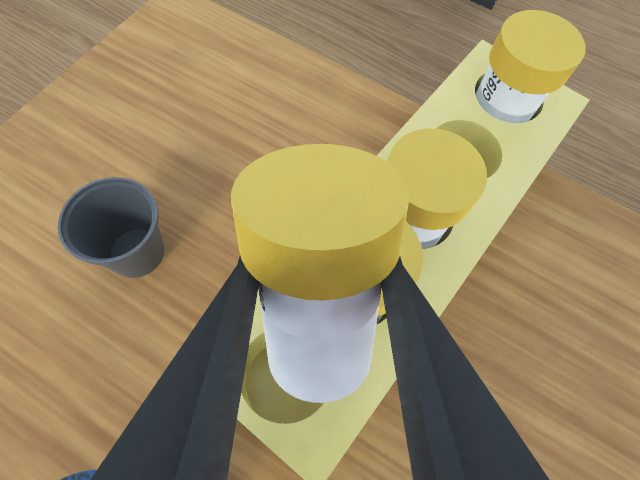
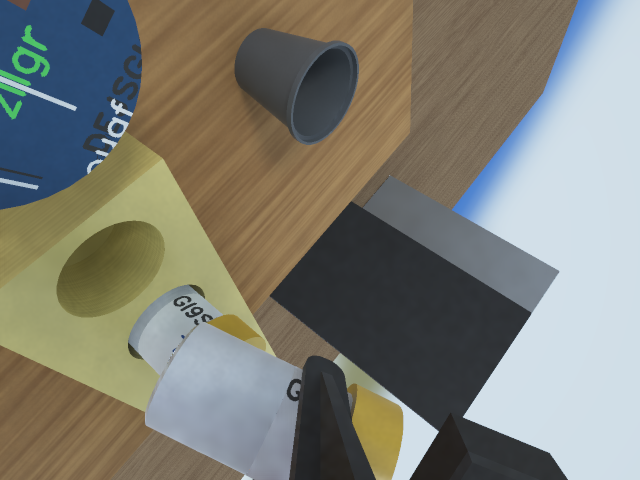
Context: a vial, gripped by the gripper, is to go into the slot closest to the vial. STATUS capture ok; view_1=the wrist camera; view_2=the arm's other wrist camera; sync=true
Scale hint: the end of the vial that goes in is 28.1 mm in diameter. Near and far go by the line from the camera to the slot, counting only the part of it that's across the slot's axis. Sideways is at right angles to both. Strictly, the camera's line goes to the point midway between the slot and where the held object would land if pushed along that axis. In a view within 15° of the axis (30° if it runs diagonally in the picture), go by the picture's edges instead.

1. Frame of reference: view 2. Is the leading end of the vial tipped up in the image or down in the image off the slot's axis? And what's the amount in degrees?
17° down

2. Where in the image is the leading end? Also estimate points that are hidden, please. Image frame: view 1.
(319, 356)

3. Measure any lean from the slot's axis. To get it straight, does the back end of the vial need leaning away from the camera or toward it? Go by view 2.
Toward the camera

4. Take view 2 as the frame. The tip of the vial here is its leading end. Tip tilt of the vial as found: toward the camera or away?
As found, the tip is tilted 17° toward the camera.

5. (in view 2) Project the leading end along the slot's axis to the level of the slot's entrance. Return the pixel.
(103, 299)

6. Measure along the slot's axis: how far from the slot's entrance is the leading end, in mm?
32 mm

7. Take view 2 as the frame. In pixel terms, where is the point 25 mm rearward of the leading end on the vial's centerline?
(261, 413)

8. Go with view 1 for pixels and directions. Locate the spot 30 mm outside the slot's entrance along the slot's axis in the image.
(283, 357)

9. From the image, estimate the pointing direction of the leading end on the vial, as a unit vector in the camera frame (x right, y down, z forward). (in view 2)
[-0.90, -0.43, 0.02]

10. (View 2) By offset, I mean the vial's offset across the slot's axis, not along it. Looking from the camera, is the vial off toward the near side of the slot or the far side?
Far side

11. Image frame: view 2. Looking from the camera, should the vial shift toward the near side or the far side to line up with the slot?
Near side

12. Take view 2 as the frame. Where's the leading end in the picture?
(174, 370)

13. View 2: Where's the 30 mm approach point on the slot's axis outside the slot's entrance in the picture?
(184, 335)

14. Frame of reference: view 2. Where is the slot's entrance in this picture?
(115, 270)

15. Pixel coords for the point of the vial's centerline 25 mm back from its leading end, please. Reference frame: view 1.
(319, 297)

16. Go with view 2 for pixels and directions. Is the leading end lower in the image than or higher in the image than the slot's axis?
Lower

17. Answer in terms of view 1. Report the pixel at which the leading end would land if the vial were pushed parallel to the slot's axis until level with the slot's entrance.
(315, 373)

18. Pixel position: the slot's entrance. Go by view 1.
(286, 372)
